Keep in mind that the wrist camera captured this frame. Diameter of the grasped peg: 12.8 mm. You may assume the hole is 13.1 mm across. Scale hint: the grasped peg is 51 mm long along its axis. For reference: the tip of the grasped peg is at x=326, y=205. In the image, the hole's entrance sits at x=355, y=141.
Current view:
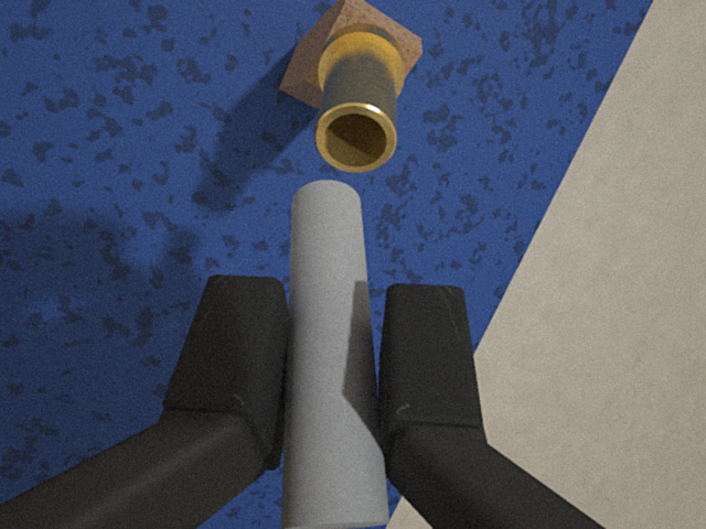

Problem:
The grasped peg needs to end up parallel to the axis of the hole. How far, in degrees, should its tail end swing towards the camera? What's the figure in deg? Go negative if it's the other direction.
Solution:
2
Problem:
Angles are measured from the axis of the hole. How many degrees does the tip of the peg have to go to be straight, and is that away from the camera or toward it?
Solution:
2°, away from the camera
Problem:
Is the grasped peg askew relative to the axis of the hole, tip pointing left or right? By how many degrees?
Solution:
left, 7°
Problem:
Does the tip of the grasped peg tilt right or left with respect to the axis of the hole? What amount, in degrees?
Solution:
left, 7°
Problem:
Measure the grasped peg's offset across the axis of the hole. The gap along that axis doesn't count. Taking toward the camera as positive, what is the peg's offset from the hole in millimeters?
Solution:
-3 mm
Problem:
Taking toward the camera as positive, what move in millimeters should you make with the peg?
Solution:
3 mm
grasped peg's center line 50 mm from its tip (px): x=335, y=513
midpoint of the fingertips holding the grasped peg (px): x=336, y=325
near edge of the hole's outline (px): x=359, y=113
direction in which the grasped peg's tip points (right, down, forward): [-0.06, -0.82, 0.57]
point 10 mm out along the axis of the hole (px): x=352, y=173
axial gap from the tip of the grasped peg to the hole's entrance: 17 mm
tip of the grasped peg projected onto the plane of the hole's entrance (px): x=334, y=149
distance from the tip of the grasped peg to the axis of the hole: 5 mm
